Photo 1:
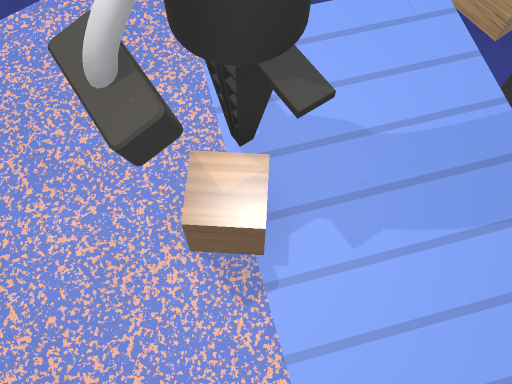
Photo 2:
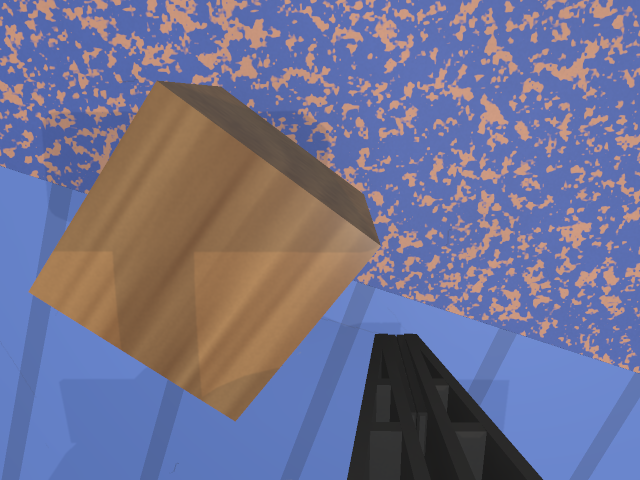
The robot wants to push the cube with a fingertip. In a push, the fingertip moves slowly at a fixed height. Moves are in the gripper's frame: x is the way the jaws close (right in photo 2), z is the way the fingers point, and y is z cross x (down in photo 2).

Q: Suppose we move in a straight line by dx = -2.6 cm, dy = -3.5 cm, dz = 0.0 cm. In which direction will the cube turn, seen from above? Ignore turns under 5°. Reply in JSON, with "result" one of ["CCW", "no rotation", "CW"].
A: {"result": "CCW"}

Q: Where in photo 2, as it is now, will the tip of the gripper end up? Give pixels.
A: (305, 241)

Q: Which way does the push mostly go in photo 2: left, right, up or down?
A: up

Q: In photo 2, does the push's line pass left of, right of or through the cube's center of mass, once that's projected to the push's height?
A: Right of it

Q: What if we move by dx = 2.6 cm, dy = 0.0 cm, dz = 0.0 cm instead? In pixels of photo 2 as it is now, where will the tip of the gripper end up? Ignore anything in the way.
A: (481, 351)
